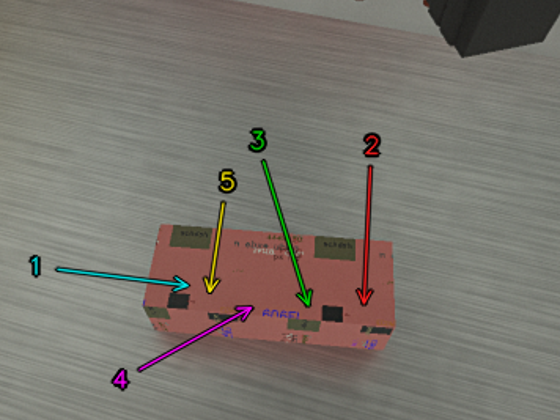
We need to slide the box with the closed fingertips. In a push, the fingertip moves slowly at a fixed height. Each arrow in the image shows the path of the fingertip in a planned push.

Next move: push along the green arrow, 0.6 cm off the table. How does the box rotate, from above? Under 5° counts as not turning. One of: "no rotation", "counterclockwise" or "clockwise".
clockwise

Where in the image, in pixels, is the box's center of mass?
(271, 286)

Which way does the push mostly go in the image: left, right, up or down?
down
